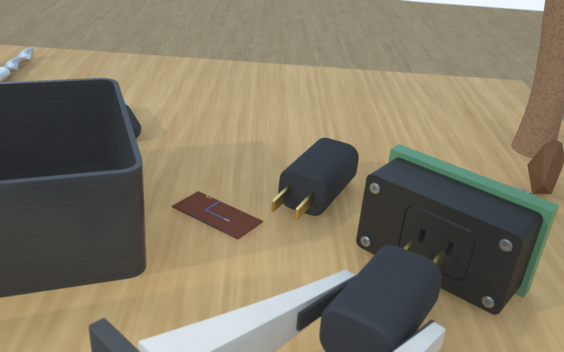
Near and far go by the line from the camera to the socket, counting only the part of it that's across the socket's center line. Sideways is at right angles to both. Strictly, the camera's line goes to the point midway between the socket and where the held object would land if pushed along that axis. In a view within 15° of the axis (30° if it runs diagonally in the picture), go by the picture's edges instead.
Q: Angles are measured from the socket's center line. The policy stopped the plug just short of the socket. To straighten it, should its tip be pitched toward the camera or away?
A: Its tip should be pitched toward the camera.
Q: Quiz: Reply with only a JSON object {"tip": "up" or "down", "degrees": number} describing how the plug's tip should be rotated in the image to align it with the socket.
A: {"tip": "down", "degrees": 6}
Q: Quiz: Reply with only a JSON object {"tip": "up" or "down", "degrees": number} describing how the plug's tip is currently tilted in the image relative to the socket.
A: {"tip": "up", "degrees": 6}
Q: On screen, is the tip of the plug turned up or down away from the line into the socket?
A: up
